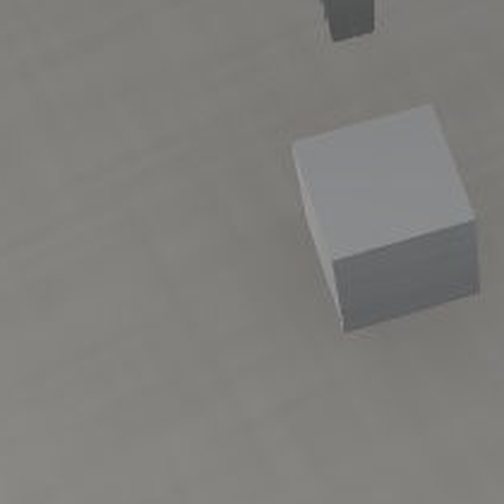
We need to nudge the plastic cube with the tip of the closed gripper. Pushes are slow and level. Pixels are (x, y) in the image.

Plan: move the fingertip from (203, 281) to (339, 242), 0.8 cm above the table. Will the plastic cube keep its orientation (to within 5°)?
Yes.
